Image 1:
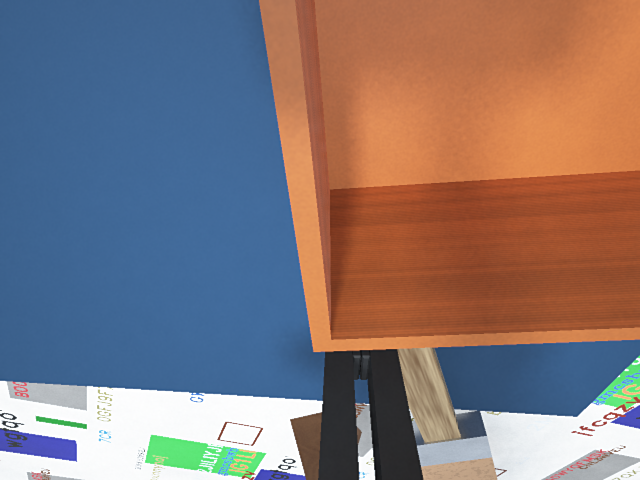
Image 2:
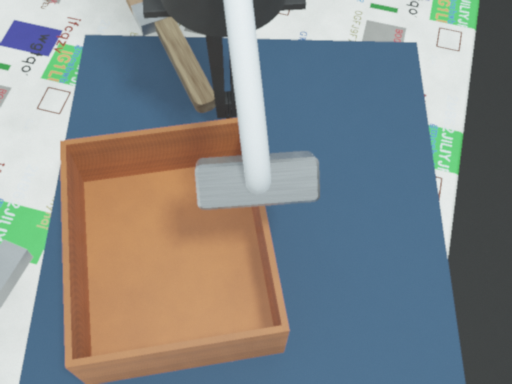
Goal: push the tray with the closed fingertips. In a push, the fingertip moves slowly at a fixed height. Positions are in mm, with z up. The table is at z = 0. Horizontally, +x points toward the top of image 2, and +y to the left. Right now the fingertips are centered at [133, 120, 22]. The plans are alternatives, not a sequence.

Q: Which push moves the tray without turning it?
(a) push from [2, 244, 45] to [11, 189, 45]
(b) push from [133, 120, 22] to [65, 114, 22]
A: (a)

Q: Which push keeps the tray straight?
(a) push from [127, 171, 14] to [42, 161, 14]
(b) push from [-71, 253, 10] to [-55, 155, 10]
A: (a)

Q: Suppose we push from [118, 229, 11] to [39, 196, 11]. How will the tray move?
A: It slides, and turns counterclockwise by about 10° (seen from above).
